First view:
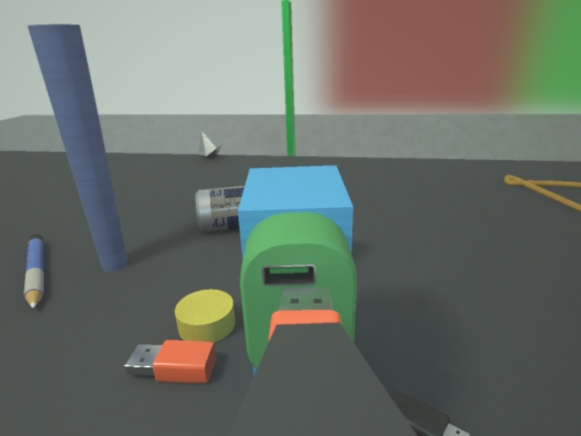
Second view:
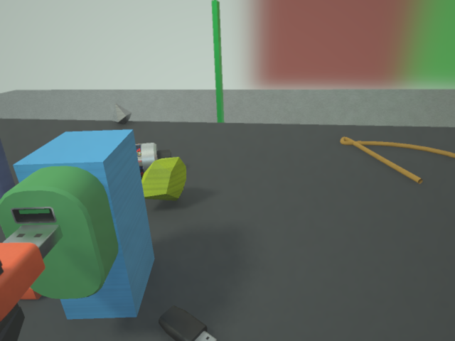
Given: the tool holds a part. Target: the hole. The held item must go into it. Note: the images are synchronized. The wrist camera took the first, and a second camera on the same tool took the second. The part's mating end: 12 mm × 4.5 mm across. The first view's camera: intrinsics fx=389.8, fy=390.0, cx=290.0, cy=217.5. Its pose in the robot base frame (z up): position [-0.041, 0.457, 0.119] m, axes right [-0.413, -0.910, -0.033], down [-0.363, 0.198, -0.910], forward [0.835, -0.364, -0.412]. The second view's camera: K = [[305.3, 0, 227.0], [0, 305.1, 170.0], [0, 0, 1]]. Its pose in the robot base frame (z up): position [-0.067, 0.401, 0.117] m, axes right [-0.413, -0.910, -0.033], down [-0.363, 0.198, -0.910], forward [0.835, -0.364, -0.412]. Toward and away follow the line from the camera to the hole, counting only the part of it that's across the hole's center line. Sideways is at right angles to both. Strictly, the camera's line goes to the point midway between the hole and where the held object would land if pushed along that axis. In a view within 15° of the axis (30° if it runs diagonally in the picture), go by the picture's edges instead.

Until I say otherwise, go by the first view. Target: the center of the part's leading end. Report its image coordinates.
(306, 294)
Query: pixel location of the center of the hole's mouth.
(289, 275)
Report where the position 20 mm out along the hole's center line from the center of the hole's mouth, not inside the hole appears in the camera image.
(289, 329)
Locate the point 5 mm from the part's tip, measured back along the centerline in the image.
(306, 307)
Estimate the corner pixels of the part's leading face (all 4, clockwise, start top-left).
(281, 286), (331, 286), (330, 302), (282, 302)
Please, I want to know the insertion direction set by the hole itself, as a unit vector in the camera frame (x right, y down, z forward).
[-0.01, -0.41, 0.91]
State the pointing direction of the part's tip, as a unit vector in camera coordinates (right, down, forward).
[0.04, -0.41, 0.91]
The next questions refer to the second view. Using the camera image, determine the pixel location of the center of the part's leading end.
(43, 230)
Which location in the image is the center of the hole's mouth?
(33, 215)
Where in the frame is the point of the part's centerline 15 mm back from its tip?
(10, 263)
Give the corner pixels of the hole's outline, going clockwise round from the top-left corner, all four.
(11, 209), (51, 208), (55, 221), (16, 222)
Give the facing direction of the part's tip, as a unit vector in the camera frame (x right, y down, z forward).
[0.04, -0.41, 0.91]
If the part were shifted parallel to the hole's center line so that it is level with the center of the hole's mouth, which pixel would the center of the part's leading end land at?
(49, 223)
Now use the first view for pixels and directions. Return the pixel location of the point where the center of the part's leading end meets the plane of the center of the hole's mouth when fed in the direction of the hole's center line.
(305, 285)
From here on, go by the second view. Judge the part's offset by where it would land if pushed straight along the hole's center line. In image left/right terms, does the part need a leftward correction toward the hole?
Yes
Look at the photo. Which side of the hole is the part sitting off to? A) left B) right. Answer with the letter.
B
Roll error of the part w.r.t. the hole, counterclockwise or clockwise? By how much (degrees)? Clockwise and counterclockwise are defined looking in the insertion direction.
0.0°
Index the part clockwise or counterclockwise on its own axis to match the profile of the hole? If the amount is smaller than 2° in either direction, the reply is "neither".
neither
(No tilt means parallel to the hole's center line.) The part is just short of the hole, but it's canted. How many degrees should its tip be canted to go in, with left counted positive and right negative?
+1.9°
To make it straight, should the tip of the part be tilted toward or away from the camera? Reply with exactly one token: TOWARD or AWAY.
AWAY
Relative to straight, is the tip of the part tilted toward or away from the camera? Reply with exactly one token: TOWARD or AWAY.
TOWARD
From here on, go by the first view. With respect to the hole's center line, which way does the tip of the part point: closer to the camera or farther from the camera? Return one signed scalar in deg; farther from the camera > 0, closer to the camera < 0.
0.0
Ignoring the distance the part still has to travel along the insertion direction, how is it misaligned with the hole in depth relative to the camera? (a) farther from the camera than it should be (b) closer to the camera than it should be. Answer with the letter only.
a
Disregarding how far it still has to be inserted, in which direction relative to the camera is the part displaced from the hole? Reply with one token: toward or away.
away
